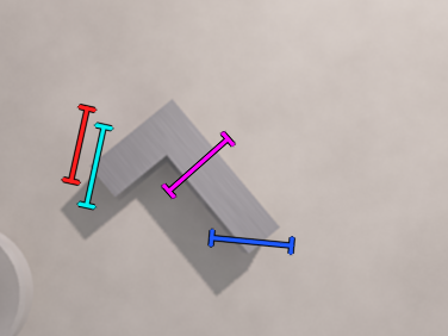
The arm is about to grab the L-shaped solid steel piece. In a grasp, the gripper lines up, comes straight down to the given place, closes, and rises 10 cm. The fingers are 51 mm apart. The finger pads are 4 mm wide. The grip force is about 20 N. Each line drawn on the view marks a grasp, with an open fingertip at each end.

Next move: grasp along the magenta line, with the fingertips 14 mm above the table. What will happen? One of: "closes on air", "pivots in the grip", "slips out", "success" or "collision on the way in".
success
